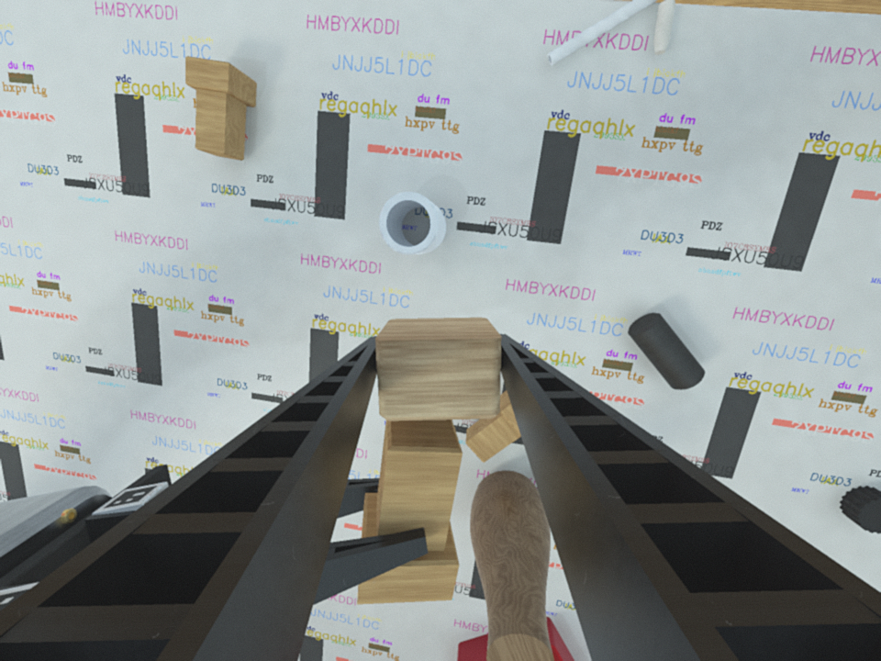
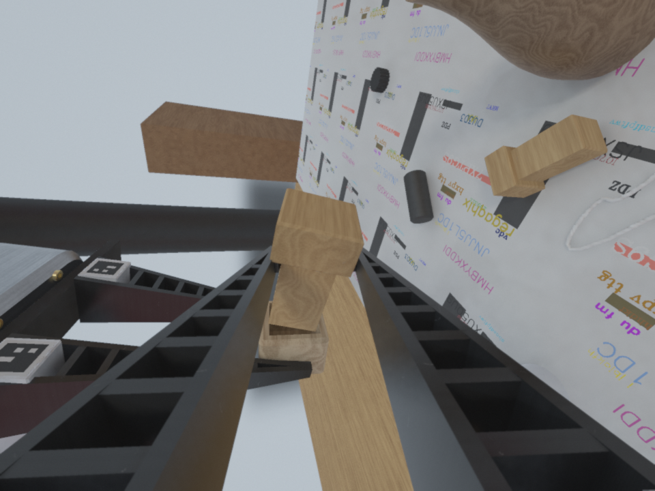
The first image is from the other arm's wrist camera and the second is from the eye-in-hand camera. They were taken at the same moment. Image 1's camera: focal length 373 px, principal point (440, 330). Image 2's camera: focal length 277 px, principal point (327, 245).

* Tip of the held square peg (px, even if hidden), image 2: (293, 311)
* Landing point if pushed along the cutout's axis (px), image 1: (421, 400)
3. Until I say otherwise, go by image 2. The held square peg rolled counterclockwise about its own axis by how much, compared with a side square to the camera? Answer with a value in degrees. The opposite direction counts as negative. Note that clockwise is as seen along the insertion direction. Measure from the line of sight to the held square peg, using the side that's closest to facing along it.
+7
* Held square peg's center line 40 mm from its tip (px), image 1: (408, 525)
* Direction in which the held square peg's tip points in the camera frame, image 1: [0.14, -0.94, -0.31]
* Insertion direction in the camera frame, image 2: [-0.12, 0.90, 0.43]
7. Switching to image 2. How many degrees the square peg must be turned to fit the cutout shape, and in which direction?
8° counterclockwise
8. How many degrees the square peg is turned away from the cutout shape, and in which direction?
8° clockwise
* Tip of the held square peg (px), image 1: (422, 427)
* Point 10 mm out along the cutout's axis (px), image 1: (441, 428)
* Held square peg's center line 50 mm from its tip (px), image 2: (318, 226)
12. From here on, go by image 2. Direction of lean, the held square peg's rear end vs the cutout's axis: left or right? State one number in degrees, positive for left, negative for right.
-8
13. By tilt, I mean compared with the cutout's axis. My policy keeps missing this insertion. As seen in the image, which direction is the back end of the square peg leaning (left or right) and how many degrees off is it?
Right, 8 degrees
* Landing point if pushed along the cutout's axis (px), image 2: (292, 325)
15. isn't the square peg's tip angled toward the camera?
no
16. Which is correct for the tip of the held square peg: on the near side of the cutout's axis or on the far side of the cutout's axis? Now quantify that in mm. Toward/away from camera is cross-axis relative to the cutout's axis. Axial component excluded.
Near side, 6.2 mm
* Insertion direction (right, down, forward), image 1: [-0.02, -0.98, -0.20]
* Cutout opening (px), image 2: (293, 317)
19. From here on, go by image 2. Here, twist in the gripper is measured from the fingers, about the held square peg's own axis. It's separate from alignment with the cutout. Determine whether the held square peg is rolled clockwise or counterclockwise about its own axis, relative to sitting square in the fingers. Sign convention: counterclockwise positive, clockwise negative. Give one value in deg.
-2
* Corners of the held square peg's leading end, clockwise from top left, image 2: (276, 293), (314, 300), (312, 330), (270, 323)
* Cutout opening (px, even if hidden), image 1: (441, 398)
